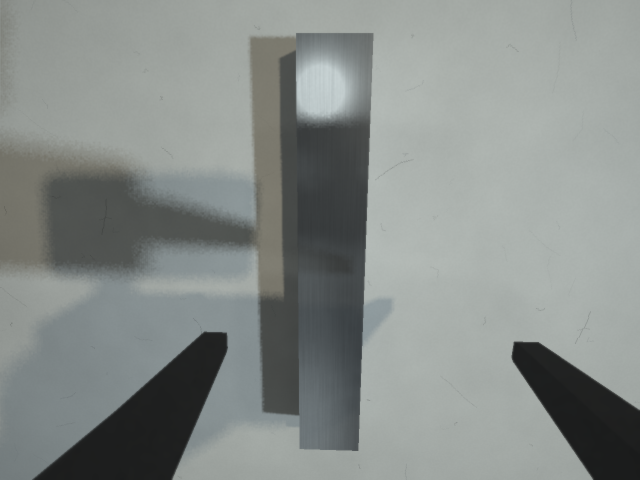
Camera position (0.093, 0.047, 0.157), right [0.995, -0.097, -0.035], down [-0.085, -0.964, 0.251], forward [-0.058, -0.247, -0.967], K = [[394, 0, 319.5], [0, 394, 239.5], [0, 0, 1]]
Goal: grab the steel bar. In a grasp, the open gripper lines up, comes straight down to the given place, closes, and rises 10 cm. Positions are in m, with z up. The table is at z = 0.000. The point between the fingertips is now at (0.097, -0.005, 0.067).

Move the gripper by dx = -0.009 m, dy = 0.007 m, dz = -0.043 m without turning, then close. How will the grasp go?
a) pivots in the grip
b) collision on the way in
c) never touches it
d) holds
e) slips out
c

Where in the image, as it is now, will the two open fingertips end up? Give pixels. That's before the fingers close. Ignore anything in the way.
(231, 265) and (434, 270)

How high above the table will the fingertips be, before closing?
0.024 m
